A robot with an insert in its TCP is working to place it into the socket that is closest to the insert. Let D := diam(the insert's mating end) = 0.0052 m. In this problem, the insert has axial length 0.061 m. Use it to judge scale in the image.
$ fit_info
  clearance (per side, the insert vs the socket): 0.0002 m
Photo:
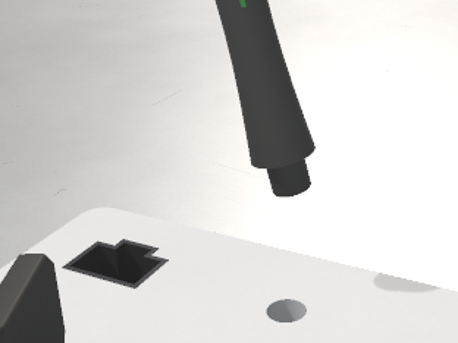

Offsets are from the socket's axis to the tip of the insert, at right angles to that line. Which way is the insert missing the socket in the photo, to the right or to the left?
It's missing it to the right.
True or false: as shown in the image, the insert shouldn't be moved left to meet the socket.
False
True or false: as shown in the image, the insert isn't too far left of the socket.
True
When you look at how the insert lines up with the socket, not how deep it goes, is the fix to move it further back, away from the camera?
No
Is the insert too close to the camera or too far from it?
Too far
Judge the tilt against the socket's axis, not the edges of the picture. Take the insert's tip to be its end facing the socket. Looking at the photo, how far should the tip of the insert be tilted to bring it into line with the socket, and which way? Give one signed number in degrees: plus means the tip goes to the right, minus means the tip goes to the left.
-12°
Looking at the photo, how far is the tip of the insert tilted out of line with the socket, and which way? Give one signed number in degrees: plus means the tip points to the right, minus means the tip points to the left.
12°
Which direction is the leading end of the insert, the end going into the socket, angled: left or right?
right
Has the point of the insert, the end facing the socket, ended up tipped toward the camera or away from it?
Toward the camera
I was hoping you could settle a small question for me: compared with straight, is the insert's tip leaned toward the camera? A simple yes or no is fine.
Yes
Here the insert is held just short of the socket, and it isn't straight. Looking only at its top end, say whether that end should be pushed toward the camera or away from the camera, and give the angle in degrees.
Toward the camera, 5°
